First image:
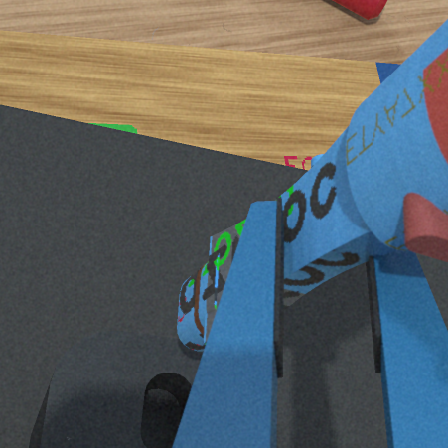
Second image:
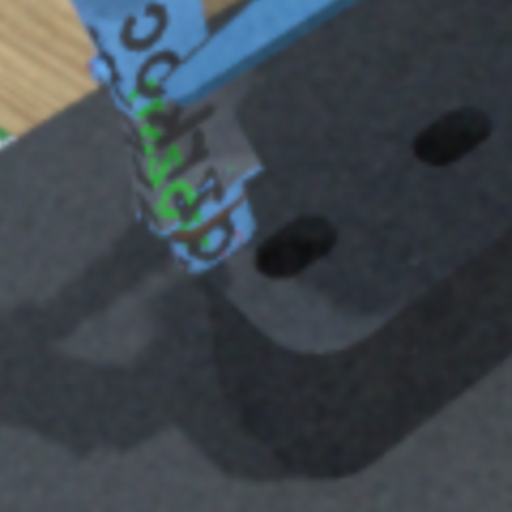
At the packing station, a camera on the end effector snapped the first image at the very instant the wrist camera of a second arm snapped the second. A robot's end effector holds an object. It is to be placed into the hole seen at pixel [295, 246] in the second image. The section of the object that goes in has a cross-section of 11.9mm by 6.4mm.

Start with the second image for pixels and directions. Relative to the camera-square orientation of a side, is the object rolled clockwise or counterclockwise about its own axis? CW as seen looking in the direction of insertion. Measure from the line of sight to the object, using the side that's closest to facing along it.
Counterclockwise

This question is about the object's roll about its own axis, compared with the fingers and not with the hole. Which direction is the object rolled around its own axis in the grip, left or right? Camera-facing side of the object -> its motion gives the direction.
Left

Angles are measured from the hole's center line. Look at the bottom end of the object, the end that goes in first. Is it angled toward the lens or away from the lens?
toward

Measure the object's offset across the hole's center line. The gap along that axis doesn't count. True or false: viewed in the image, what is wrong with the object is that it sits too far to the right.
False

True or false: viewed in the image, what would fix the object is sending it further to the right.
True

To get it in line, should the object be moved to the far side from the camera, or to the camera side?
To the far side from the camera, 6.1 mm.

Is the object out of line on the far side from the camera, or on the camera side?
On the camera side, 6.1 mm.
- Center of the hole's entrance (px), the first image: [167, 413]
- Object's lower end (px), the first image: [197, 314]
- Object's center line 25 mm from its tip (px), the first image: [281, 252]
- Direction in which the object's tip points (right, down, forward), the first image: [-0.57, 0.39, 0.72]
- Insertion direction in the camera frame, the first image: [-0.39, 0.43, 0.82]
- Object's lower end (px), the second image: [215, 243]
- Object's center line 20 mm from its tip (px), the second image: [180, 131]
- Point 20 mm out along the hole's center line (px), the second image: [286, 155]
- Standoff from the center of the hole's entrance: 11.2 mm
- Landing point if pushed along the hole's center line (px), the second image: [222, 292]
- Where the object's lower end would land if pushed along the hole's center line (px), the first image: [180, 338]
